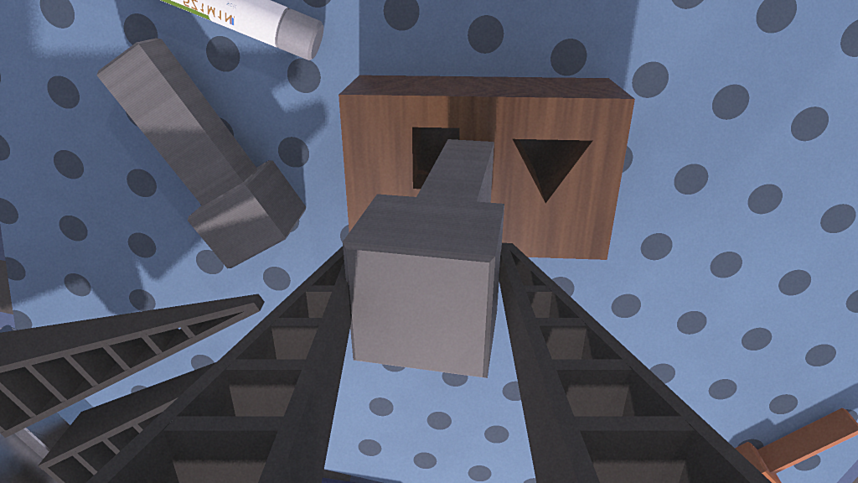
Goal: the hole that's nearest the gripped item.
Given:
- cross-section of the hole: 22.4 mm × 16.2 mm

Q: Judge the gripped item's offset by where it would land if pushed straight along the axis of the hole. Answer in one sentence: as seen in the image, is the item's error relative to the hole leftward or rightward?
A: Its error is rightward.
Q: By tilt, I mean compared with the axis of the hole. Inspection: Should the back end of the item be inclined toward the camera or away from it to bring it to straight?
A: The back end should be inclined 2° toward the camera.
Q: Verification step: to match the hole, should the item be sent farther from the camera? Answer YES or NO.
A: NO
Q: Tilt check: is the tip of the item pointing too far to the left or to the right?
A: right
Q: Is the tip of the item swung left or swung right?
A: It's swung right.
